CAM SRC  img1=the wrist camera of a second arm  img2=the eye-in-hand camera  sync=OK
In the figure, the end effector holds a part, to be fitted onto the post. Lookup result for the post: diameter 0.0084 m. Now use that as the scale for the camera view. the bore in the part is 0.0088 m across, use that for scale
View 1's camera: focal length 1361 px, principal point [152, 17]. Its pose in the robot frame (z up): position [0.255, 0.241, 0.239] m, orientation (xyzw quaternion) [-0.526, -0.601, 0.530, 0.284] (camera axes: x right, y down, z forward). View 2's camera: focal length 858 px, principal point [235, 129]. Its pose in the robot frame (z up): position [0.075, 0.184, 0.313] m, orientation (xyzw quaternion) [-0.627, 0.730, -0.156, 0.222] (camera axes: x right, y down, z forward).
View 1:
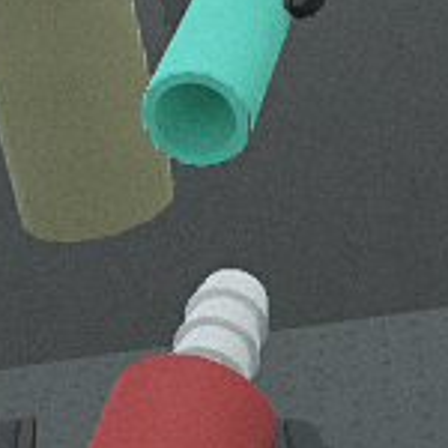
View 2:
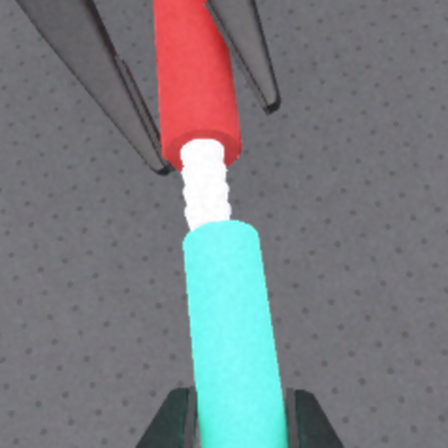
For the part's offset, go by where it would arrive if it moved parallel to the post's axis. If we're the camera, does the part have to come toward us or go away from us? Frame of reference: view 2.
away from us
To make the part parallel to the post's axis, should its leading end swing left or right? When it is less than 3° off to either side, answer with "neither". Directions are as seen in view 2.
neither
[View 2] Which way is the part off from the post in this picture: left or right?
right
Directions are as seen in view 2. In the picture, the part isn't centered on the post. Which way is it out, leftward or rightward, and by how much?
Rightward, 1.7 mm
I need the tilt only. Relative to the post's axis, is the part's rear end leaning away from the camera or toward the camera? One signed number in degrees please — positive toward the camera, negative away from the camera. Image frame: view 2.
0.0
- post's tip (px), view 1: [234, 296]
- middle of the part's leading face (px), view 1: [195, 119]
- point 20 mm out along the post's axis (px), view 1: [271, 186]
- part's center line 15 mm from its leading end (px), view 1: [224, 52]
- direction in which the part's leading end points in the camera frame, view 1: [-0.25, 0.44, -0.86]
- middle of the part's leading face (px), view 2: [220, 239]
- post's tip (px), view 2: [209, 230]
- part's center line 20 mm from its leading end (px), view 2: [235, 359]
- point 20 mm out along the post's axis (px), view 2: [219, 334]
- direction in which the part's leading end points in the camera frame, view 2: [-0.11, -0.78, 0.62]
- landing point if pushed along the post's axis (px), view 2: [214, 182]
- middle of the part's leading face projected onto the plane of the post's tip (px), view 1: [168, 177]
